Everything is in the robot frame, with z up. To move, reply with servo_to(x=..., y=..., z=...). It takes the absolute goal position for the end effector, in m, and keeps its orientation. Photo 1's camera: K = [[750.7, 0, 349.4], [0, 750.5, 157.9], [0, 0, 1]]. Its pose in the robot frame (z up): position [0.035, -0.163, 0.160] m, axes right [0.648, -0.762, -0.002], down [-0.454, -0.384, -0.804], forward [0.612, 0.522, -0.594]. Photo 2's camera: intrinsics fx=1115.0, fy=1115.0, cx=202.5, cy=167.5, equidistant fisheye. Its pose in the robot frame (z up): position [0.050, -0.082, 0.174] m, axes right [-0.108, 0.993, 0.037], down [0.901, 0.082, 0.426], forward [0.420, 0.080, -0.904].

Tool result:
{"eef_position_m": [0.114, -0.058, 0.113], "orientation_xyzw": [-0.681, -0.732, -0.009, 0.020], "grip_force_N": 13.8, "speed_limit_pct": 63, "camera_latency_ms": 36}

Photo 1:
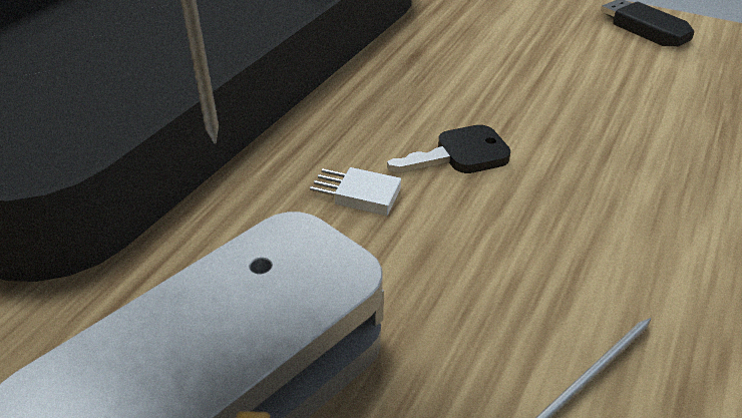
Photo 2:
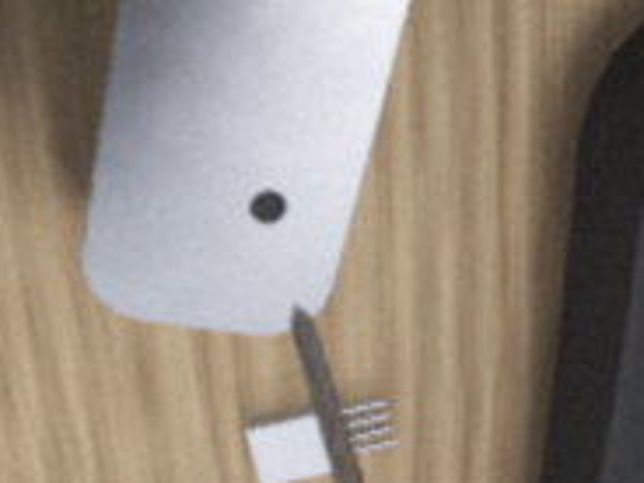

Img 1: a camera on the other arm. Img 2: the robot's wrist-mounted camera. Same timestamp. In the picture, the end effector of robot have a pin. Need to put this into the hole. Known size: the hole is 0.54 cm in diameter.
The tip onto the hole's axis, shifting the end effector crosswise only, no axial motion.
servo_to(x=0.125, y=-0.056, z=0.113)
